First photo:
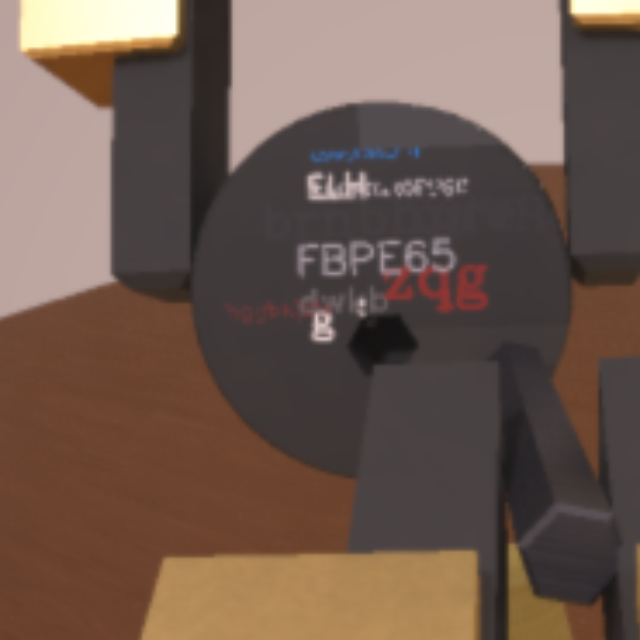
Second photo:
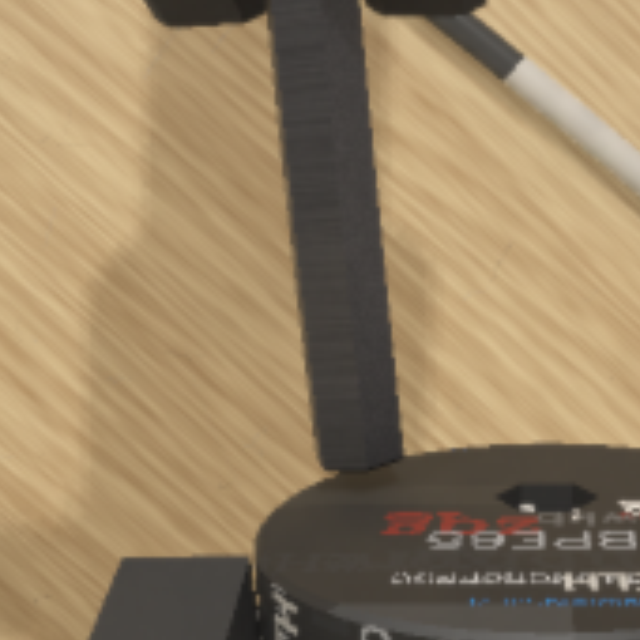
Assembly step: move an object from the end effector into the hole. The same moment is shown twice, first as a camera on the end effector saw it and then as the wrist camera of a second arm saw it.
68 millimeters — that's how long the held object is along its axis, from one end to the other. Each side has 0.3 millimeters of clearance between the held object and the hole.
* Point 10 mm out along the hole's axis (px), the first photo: (372, 360)
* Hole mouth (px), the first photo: (382, 345)
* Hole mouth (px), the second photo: (546, 496)
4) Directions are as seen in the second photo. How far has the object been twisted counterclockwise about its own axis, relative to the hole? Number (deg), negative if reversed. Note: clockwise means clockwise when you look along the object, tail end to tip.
-14
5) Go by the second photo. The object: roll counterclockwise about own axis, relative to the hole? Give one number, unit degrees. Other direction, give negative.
-14
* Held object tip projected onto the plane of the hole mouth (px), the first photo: (514, 369)
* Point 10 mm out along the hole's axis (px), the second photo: (546, 375)
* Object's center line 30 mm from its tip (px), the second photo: (321, 98)
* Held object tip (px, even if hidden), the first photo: (514, 372)
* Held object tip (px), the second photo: (360, 461)
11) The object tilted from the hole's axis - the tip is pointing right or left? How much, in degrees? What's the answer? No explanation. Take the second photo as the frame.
Right, 4°
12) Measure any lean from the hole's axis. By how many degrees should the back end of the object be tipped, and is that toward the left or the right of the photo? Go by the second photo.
4°, toward the right.
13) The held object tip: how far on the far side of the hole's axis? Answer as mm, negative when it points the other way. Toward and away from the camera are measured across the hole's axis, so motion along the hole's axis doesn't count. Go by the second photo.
4.3
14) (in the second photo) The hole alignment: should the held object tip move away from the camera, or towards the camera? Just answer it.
Towards
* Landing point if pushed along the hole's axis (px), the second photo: (361, 485)
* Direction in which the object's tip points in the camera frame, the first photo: [-0.10, -0.23, 0.97]
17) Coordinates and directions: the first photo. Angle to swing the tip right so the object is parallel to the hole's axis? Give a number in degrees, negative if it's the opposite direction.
4
